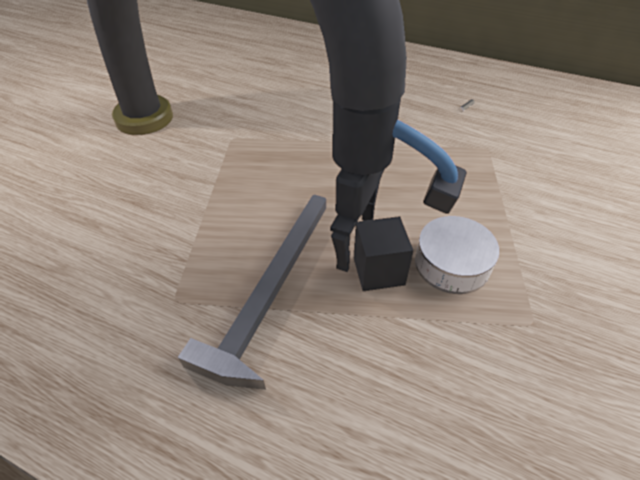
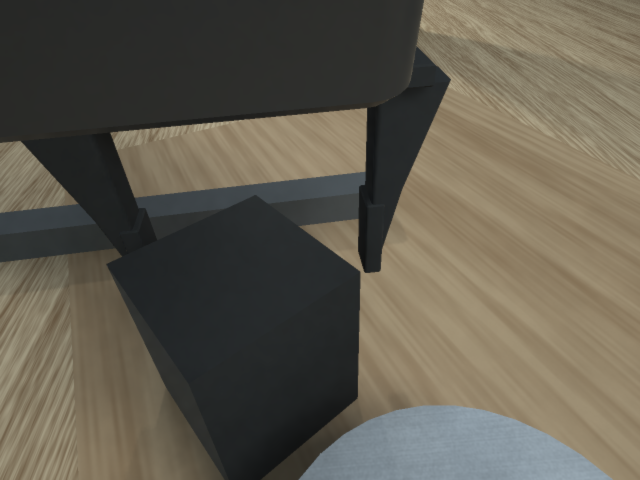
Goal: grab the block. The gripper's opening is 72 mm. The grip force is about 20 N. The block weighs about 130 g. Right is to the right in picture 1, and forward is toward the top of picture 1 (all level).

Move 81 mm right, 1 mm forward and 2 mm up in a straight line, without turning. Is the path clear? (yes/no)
no
